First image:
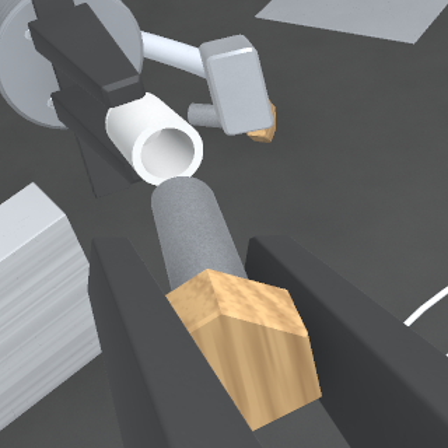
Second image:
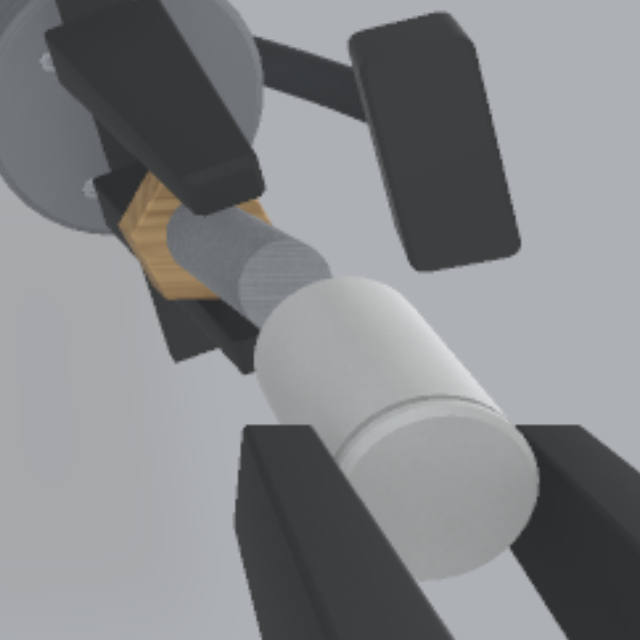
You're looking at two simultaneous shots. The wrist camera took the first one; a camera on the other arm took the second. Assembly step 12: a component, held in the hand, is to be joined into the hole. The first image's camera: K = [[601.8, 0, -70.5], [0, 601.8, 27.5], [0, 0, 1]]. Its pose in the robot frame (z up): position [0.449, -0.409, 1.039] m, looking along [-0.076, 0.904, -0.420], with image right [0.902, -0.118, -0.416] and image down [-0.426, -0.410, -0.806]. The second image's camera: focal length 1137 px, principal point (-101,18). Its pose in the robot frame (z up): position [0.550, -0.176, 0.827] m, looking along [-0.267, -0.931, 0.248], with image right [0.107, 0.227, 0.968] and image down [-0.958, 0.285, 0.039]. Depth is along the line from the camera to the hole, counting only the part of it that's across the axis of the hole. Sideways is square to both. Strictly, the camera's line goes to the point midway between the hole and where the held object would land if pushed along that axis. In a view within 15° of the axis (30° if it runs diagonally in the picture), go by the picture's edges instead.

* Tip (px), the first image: (182,202)
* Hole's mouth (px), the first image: (167,153)
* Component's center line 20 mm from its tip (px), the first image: (202,262)
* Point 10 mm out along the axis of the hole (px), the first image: (183,169)
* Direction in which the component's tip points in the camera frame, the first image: [0.19, -0.34, 0.92]
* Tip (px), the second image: (286,288)
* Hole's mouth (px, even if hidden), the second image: (339,353)
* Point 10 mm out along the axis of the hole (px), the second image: (310,310)
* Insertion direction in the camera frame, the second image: [0.00, 0.27, -0.96]
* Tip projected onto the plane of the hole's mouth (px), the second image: (367,411)
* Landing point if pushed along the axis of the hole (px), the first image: (137,149)

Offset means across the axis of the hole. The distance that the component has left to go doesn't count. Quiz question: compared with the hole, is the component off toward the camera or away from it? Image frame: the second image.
Away from it

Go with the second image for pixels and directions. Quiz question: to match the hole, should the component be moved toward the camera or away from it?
Toward it

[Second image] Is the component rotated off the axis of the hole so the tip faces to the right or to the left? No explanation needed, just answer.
Right

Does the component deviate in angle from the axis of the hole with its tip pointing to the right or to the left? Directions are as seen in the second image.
Right

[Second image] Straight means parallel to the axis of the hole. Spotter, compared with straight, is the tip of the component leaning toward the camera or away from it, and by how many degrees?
Toward the camera, 9.7°

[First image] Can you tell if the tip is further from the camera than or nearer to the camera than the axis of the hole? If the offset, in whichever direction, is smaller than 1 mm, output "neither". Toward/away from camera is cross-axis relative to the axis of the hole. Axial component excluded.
Nearer

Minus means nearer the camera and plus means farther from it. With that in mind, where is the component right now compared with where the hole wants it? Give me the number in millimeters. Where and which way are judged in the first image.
-7 mm

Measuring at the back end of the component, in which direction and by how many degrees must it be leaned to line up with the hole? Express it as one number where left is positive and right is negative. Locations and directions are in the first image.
-14.3°

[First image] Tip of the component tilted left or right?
Right
